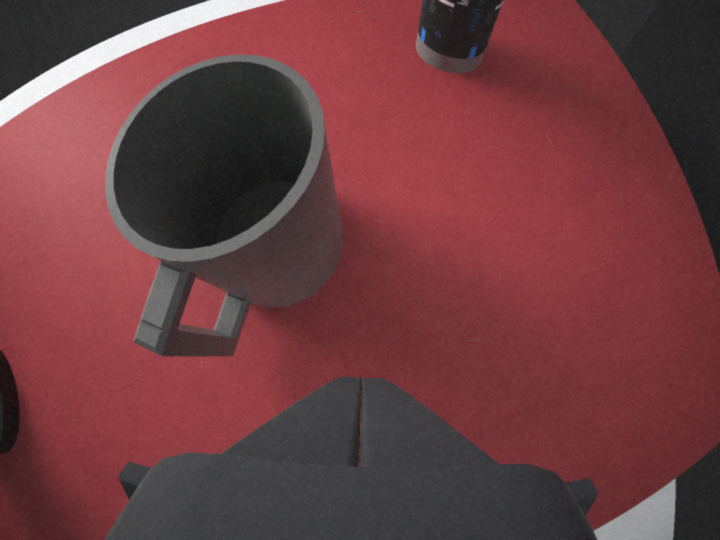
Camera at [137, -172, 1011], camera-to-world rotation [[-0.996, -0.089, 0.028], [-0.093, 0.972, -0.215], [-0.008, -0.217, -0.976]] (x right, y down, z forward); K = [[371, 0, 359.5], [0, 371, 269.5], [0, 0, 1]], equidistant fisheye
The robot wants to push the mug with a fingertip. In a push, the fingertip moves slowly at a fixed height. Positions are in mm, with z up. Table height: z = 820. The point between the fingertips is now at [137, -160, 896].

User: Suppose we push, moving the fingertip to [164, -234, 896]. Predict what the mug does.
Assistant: It slides, and turns counterclockwise by about 25° (seen from above).

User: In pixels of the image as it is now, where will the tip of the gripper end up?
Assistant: [302, 162]

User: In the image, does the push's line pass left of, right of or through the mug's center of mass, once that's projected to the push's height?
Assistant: Right of it

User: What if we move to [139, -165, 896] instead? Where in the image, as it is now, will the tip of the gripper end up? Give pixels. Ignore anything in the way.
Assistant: [354, 373]

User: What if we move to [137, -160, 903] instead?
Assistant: [361, 391]
